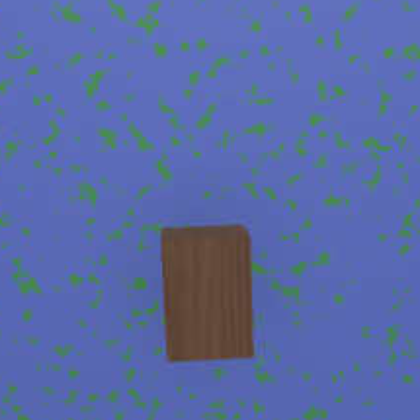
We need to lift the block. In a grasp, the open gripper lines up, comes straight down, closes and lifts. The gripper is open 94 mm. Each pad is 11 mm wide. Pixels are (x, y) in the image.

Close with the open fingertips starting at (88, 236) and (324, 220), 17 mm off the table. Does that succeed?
Yes
